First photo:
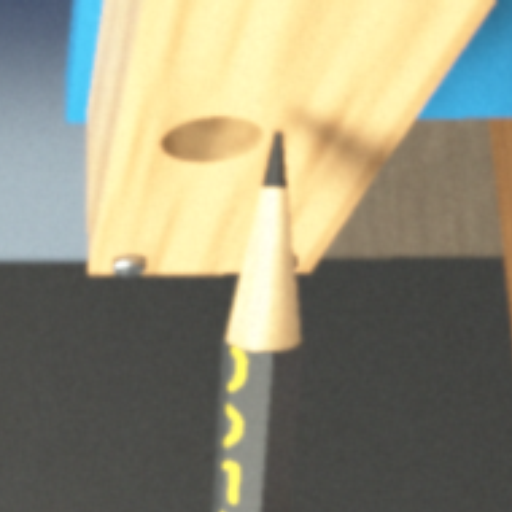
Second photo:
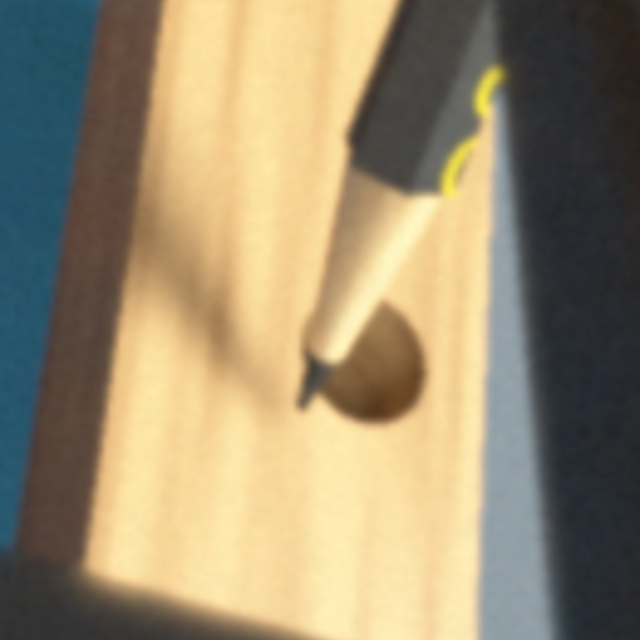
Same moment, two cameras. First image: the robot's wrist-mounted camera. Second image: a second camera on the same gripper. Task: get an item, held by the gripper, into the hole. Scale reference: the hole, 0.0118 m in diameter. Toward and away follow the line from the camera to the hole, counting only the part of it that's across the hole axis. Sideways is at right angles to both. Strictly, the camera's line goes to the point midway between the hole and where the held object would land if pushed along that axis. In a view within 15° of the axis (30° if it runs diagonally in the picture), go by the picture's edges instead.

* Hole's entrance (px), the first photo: (211, 140)
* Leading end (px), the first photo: (278, 130)
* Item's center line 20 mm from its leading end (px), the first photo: (265, 310)
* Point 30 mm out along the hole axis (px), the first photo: (215, 395)
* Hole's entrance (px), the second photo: (364, 357)
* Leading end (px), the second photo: (300, 408)
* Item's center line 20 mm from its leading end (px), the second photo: (383, 202)
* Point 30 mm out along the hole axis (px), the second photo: (523, 222)
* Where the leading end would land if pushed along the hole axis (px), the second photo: (290, 417)
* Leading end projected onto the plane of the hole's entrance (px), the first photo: (278, 110)
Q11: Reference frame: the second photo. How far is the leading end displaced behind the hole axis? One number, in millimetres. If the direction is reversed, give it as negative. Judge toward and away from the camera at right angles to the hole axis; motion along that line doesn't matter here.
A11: -9.2
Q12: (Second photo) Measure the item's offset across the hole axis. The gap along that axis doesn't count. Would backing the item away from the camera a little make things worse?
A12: No
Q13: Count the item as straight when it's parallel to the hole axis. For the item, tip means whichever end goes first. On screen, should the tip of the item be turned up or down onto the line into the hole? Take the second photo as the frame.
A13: up
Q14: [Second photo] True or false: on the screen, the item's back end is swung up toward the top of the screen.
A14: True
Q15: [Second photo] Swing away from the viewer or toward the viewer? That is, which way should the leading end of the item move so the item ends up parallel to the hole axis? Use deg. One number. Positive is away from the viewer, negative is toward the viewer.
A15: 27
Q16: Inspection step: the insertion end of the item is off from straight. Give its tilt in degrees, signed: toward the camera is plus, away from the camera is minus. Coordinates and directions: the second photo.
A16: 27°
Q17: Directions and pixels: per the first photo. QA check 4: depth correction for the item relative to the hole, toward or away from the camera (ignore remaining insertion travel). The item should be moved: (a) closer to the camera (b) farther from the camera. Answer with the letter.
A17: b
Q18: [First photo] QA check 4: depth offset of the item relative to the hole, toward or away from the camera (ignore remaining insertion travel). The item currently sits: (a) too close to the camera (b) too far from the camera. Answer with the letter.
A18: a
